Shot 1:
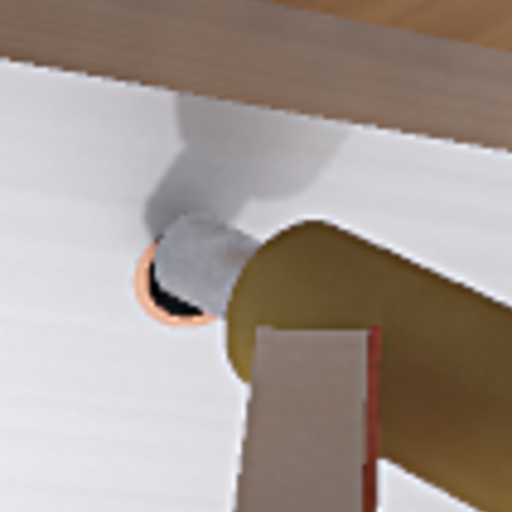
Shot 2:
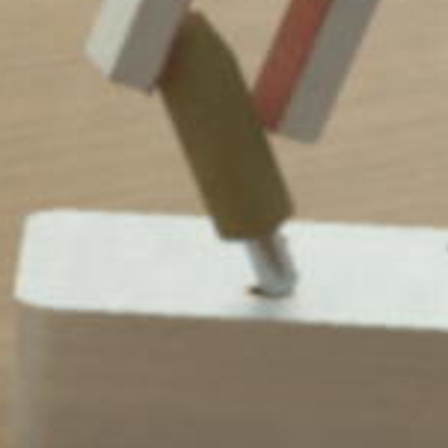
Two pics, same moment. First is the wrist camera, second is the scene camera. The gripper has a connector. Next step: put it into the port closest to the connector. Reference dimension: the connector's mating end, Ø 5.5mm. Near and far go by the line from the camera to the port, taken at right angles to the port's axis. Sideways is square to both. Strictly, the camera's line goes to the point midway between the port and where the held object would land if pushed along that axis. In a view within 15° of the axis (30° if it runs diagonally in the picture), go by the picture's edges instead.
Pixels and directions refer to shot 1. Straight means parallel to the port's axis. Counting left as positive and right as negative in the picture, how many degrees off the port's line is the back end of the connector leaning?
-24°

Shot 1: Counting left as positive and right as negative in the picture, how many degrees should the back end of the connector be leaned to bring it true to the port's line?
24°

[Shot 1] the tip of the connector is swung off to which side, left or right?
left

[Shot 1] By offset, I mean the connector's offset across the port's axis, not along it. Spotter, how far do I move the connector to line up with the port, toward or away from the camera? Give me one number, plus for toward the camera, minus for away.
-3 mm
